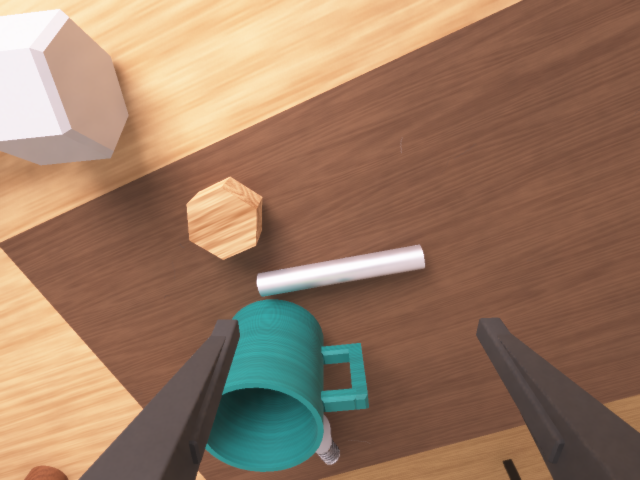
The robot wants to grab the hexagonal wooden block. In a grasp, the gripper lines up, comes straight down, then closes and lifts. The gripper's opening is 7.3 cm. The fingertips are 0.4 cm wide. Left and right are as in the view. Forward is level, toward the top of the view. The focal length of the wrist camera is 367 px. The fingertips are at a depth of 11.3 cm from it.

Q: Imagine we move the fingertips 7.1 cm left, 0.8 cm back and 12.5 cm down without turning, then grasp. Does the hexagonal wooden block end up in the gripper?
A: Yes

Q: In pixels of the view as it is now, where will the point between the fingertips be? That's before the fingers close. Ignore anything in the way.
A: (227, 210)

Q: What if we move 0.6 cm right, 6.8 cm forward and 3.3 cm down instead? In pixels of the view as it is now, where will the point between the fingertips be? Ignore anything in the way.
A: (376, 83)

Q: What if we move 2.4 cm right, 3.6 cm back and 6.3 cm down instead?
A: (391, 304)

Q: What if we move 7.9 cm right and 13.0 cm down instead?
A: (466, 195)

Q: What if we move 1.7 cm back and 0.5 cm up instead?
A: (356, 382)
